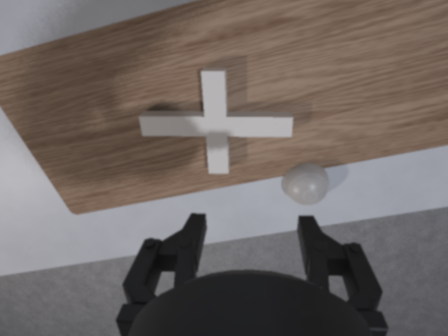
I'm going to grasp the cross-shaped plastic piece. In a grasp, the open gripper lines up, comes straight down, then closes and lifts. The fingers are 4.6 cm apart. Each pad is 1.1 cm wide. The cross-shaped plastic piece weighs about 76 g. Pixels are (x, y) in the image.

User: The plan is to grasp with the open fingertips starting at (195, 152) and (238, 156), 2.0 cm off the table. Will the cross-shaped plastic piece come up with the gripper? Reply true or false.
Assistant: false
